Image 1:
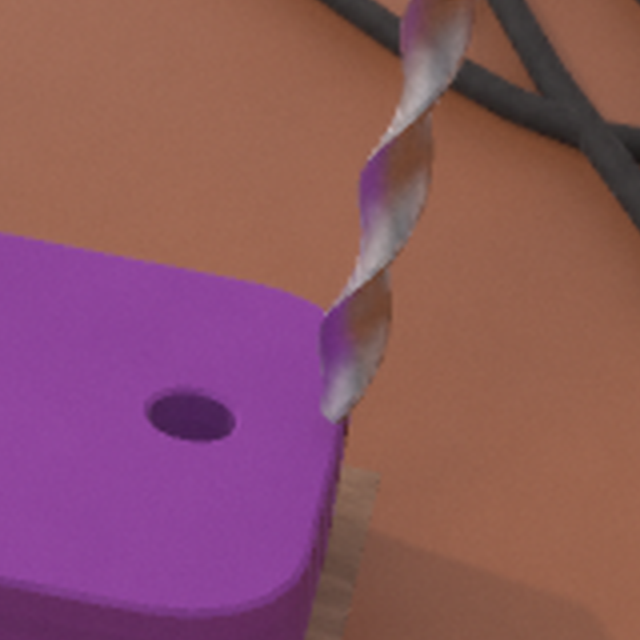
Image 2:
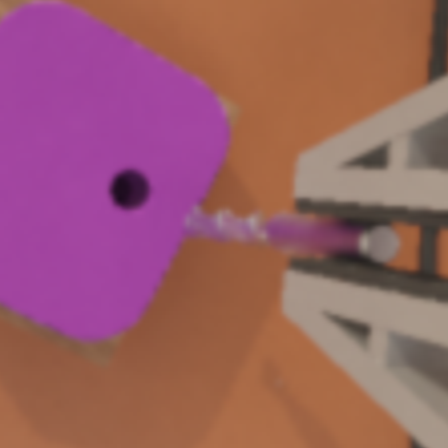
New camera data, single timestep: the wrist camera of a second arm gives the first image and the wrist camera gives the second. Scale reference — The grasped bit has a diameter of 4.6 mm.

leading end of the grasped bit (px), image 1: (335, 405)
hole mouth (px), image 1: (192, 413)
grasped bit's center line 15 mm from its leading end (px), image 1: (387, 210)
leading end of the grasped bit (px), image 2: (192, 221)
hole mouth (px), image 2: (131, 190)
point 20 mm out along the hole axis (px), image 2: (163, 193)
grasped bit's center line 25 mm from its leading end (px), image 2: (260, 229)
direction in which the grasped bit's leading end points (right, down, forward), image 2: [-0.46, -0.06, 0.89]
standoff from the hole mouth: 3 mm
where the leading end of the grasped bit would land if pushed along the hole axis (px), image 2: (187, 220)
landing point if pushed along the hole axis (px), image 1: (329, 439)
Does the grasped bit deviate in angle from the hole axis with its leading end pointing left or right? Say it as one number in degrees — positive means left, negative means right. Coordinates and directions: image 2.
5
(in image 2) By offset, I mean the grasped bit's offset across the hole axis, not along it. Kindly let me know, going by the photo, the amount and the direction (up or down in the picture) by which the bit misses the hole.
Down, 4 mm
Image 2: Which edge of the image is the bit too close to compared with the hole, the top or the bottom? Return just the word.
bottom
